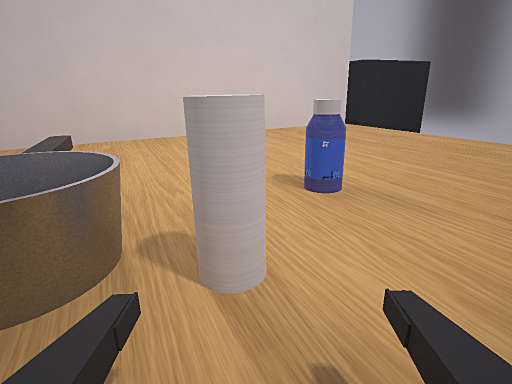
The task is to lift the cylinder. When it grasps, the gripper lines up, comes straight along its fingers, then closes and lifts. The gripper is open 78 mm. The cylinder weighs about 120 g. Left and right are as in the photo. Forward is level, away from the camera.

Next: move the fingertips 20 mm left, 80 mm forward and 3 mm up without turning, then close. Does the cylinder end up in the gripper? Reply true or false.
true
